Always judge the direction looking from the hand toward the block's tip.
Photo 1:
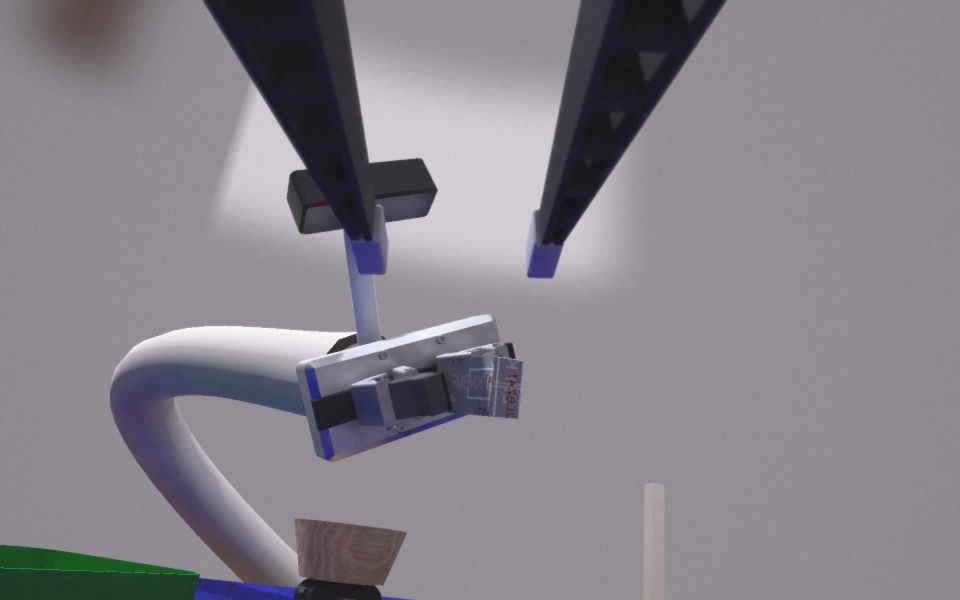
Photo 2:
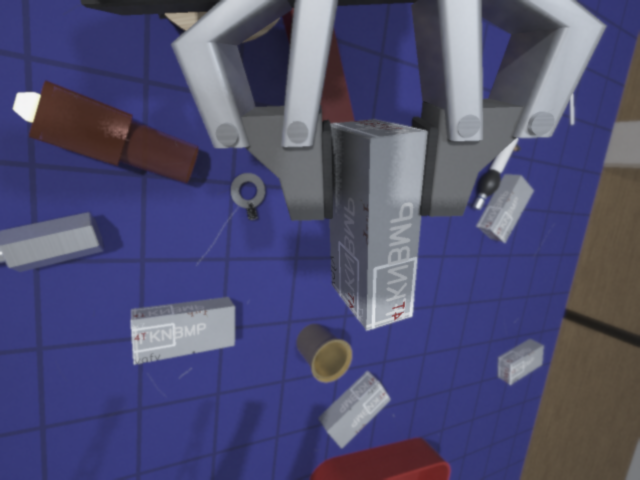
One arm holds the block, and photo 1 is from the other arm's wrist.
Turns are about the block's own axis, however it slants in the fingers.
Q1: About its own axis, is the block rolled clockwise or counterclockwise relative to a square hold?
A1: counterclockwise
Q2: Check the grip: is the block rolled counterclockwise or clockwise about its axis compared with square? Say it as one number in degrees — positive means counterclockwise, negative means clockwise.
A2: 22
